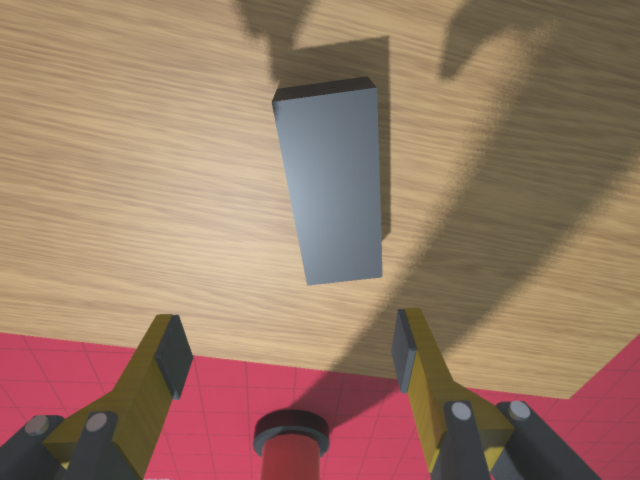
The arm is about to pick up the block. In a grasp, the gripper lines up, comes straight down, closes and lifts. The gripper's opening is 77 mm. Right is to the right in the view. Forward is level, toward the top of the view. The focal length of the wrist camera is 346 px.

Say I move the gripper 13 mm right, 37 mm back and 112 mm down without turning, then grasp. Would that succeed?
No.
